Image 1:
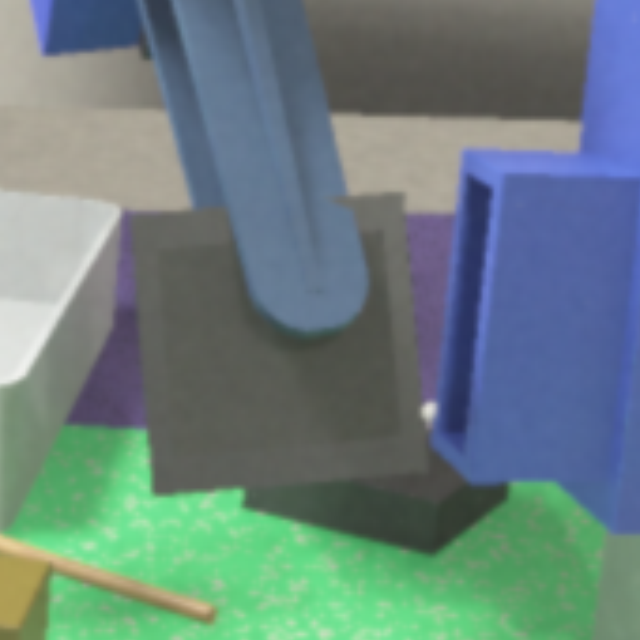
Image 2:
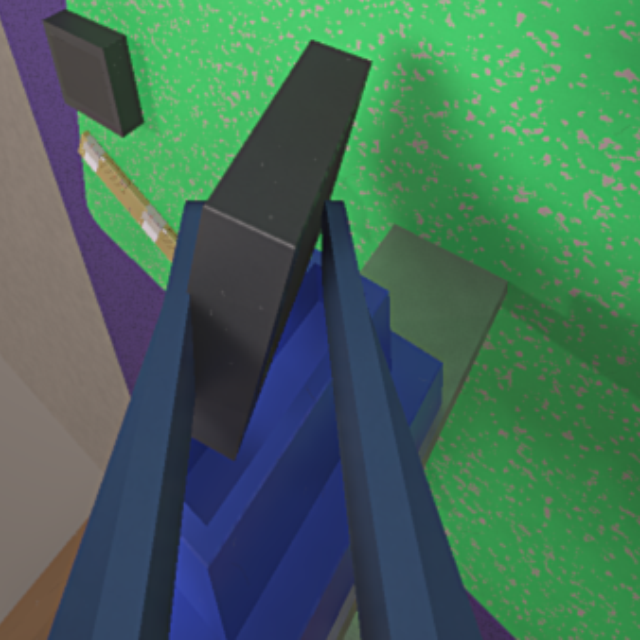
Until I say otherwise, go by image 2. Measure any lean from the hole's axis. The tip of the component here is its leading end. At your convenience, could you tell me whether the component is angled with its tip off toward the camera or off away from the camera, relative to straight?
Away

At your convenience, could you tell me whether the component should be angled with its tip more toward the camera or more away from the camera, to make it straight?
Toward

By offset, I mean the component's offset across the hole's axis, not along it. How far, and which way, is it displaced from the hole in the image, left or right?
1.5 mm left

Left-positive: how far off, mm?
1.5 mm

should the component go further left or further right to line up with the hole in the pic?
further right

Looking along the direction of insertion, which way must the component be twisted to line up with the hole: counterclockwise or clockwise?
clockwise

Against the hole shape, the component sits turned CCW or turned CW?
CCW

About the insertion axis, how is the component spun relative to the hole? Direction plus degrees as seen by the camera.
CCW 18°

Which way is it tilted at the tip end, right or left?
left

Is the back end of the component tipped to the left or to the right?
right

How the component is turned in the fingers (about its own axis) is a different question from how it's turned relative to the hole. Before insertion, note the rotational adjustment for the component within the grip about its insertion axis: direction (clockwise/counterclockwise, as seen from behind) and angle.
Counterclockwise, 21°

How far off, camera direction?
5.4 mm too far from the camera.
